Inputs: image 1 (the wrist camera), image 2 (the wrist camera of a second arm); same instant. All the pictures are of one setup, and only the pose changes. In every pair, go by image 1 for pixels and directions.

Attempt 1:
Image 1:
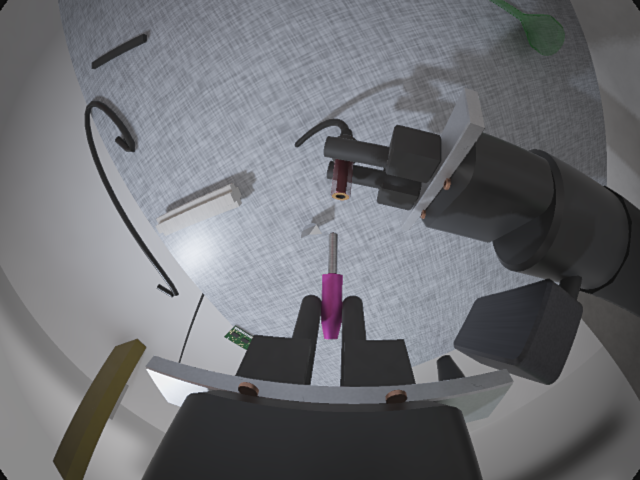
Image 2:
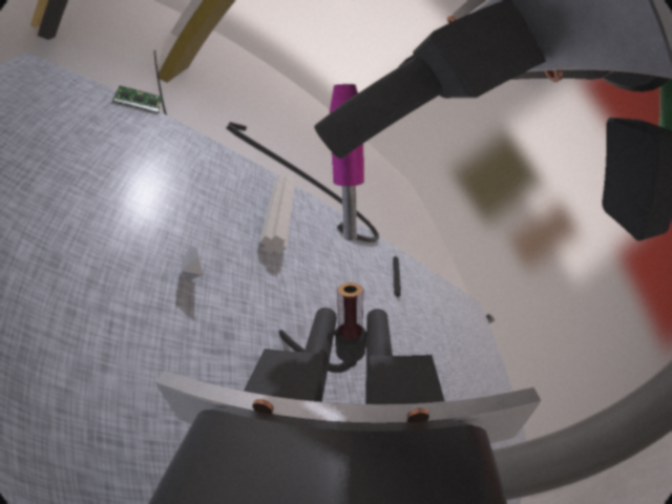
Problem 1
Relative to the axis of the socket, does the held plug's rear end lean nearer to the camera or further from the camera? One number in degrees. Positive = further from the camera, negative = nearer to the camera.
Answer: 0
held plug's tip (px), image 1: (333, 233)
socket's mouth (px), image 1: (340, 196)
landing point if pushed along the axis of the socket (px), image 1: (337, 196)

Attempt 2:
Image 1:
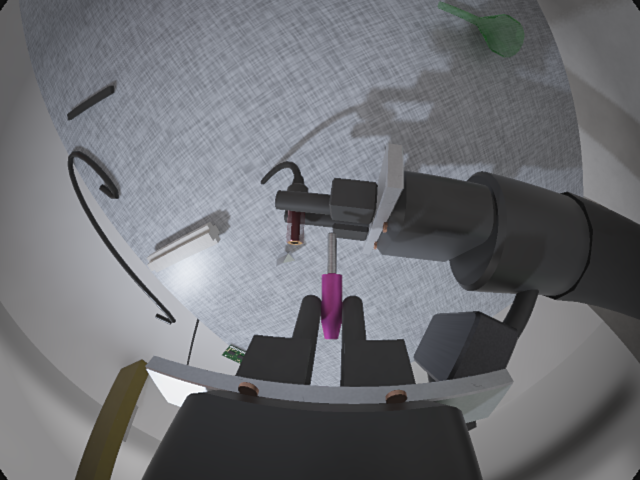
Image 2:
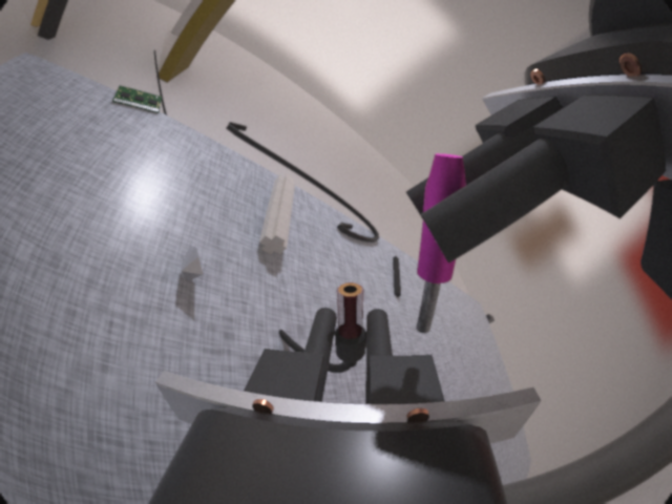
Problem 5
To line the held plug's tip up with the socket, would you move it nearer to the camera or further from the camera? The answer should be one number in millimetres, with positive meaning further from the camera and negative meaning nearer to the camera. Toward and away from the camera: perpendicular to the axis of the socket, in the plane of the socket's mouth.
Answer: +23.1
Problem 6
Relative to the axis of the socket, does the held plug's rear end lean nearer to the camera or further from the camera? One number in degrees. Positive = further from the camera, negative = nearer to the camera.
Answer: 0
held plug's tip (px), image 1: (332, 233)
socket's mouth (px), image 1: (294, 242)
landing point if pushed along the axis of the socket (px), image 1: (332, 230)

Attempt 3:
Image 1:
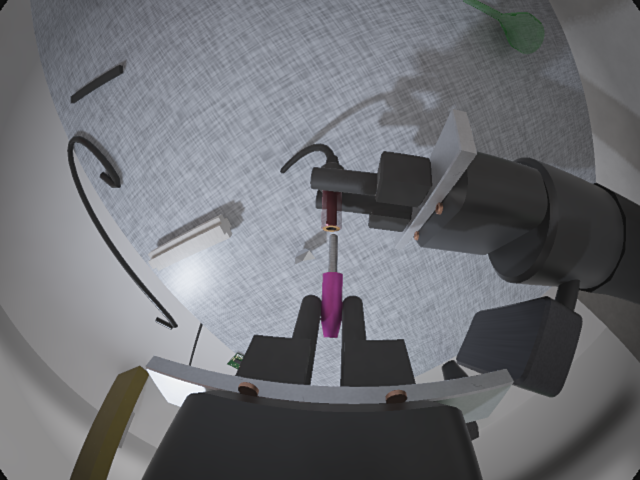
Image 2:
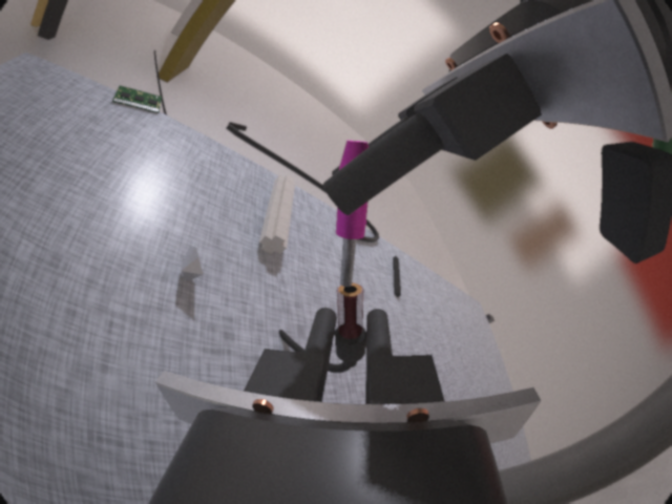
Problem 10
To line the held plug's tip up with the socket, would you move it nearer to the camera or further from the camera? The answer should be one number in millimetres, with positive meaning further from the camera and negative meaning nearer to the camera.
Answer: -1.3
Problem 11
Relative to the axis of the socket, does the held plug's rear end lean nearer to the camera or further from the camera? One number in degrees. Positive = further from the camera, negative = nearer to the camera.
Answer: -5
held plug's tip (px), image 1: (333, 235)
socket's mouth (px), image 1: (331, 228)
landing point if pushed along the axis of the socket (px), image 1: (333, 229)

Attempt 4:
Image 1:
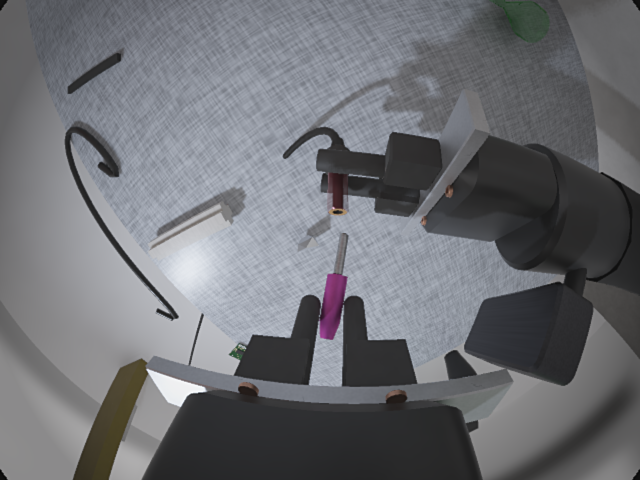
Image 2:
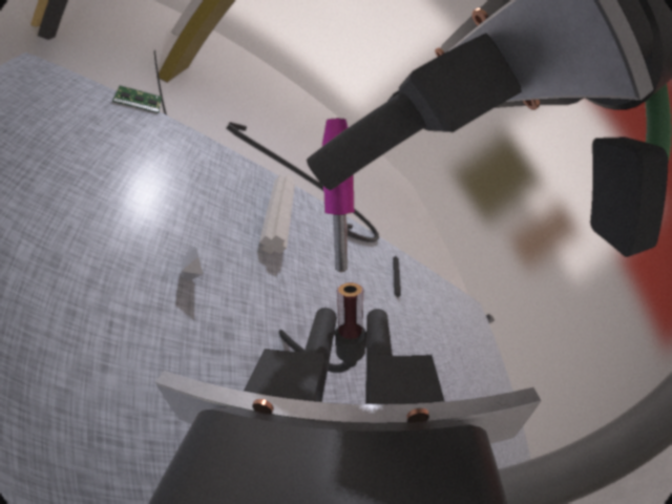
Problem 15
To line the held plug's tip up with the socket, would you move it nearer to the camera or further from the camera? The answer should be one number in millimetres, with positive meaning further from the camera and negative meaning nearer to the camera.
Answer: -2.4
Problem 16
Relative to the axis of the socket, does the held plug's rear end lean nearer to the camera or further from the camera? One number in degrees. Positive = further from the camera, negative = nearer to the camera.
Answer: +1
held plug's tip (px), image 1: (344, 233)
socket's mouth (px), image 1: (337, 212)
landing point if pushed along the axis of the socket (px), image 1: (344, 214)

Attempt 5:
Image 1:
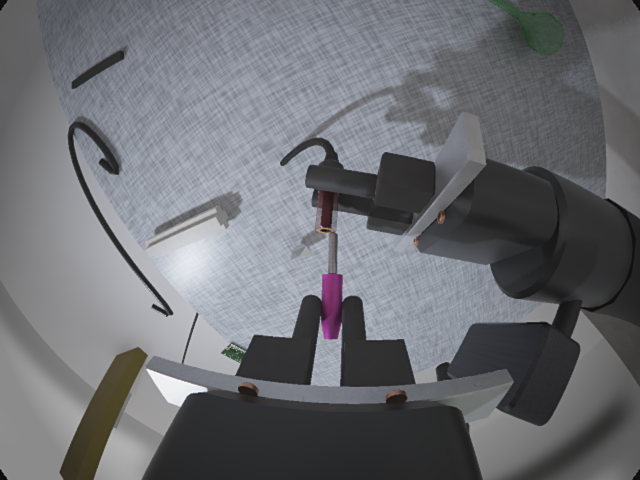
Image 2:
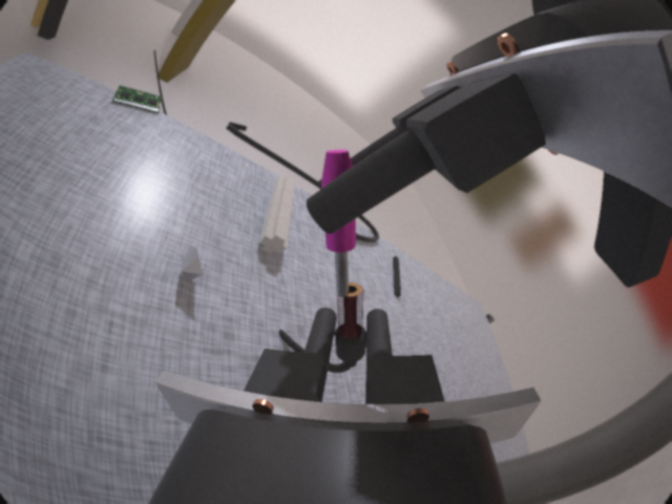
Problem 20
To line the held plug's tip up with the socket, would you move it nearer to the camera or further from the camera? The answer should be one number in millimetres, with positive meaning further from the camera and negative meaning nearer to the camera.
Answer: -2.0
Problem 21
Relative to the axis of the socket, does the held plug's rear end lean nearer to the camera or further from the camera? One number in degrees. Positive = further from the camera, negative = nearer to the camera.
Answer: 0
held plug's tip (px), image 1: (333, 233)
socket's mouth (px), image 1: (325, 230)
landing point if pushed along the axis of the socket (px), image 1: (333, 232)

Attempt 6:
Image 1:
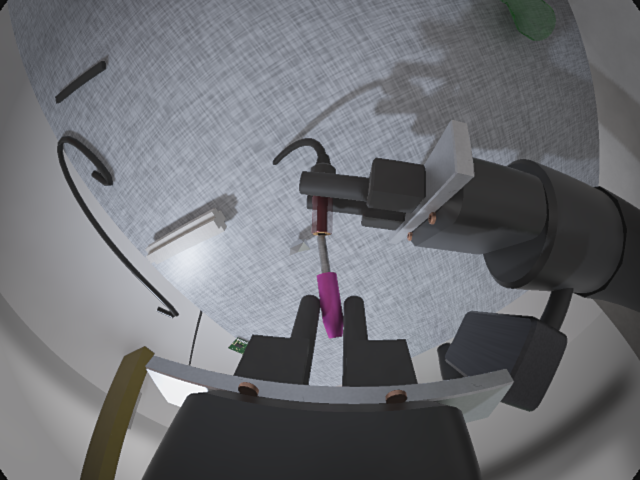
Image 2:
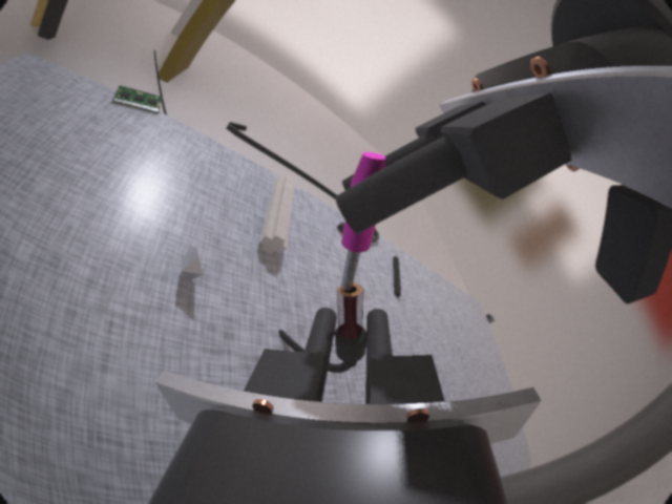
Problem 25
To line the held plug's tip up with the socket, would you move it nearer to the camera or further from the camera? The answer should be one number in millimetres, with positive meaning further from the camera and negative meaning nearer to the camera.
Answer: -1.3
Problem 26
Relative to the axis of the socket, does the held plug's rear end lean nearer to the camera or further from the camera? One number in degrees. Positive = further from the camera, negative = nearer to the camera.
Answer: -11
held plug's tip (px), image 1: (320, 235)
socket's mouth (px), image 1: (321, 234)
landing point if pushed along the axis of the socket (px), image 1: (320, 234)
